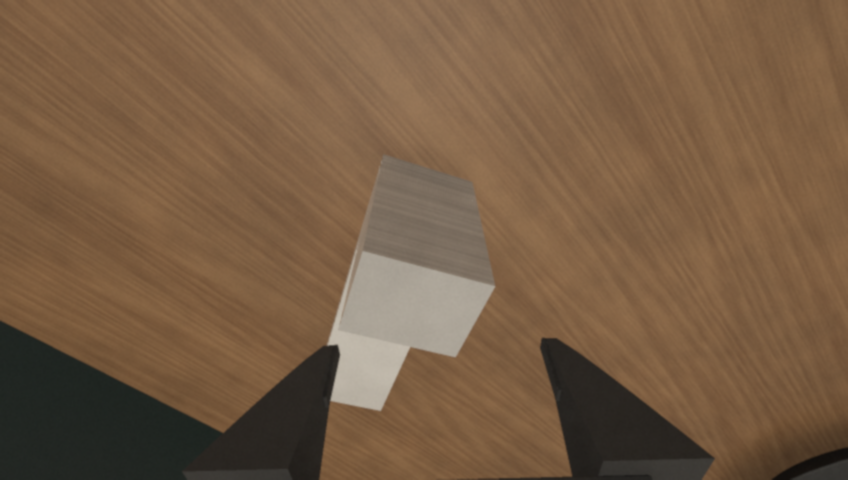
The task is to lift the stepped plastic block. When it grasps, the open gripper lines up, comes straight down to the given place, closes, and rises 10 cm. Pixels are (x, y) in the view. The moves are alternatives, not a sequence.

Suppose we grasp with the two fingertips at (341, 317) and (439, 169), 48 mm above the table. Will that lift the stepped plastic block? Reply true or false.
true

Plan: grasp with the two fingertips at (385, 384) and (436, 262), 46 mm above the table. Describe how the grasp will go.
A finger hits the stepped plastic block on the way in.

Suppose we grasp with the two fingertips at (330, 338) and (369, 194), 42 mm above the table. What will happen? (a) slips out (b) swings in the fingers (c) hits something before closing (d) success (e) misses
d

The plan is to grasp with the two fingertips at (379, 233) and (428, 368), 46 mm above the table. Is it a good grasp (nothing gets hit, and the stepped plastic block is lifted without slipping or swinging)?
No

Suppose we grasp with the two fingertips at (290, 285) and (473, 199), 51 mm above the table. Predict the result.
It slips out as the fingers close.

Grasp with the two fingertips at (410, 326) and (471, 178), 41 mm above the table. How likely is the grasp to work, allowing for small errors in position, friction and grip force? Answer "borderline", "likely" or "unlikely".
likely
